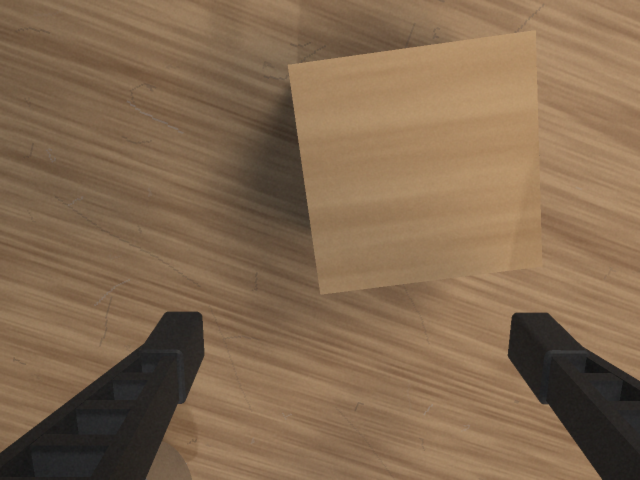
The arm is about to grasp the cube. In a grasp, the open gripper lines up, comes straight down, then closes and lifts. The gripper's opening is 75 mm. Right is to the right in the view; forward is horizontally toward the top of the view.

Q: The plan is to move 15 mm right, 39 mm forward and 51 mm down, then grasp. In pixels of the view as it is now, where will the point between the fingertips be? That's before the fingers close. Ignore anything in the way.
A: (396, 151)

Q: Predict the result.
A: It's held firmly, and lifts cleanly.
